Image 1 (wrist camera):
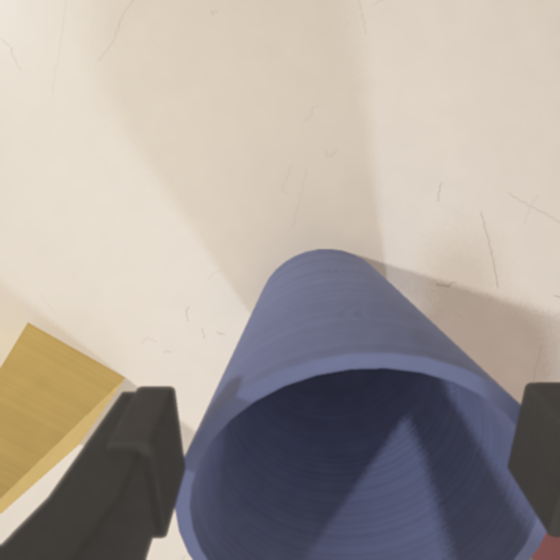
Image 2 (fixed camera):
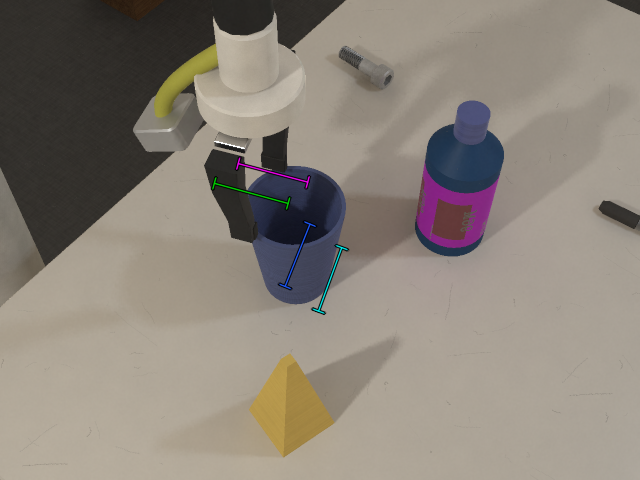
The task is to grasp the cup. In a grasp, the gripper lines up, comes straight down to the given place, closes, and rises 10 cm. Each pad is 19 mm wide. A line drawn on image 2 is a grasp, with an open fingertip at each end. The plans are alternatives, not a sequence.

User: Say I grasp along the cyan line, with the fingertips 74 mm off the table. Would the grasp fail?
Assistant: Yes.

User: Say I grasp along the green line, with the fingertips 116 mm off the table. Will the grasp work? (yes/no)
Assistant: no

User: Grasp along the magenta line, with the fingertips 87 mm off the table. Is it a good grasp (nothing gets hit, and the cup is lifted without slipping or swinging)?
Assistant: No
